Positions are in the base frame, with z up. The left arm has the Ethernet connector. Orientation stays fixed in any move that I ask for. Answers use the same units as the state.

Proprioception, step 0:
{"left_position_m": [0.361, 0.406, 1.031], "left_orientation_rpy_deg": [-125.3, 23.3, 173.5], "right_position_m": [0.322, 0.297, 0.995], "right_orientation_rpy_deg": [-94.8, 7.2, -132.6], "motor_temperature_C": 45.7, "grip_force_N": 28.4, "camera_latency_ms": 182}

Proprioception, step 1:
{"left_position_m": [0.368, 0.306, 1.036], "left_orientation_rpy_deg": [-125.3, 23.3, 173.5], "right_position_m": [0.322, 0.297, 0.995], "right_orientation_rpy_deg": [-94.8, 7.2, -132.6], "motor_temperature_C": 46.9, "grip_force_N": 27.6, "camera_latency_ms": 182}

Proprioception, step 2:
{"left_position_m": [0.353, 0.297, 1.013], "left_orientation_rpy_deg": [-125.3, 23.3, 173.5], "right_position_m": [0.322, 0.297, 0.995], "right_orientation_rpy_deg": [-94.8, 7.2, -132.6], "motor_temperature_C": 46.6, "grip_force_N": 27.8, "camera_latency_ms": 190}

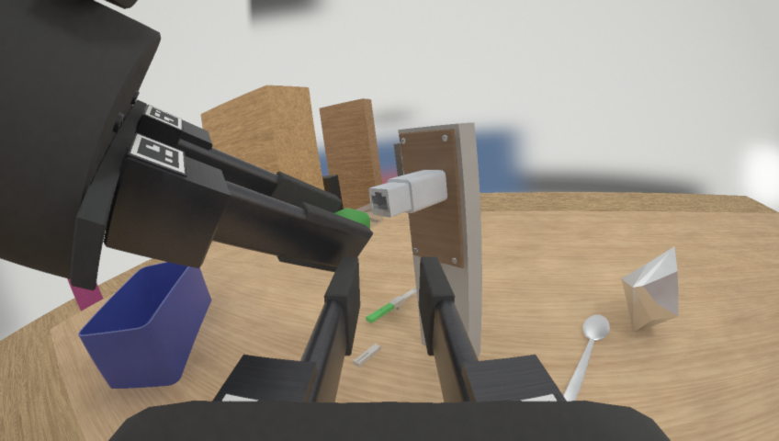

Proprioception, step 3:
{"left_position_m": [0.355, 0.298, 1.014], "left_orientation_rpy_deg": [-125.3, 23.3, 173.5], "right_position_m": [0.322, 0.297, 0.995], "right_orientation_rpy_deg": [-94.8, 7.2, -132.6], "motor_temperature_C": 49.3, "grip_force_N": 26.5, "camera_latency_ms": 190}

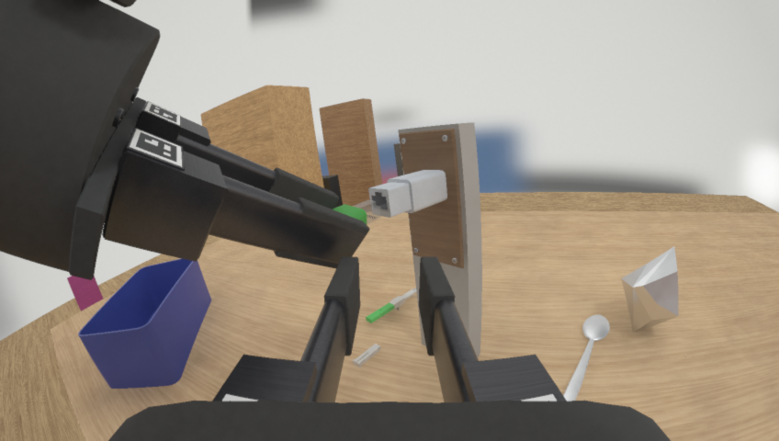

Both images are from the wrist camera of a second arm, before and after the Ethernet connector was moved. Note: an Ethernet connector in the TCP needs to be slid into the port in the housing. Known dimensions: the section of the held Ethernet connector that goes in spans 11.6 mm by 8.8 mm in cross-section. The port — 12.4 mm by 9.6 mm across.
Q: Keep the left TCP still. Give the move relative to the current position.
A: [0.000, 0.000, 0.000]
